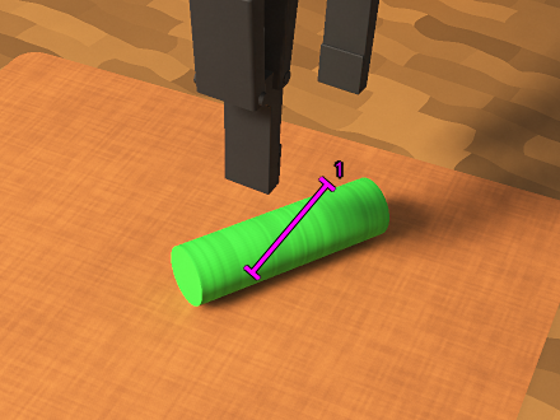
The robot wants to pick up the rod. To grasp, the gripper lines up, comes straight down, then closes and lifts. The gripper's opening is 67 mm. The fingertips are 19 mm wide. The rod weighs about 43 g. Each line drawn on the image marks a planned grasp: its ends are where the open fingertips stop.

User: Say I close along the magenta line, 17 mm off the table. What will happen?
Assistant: A finger hits the rod on the way in.
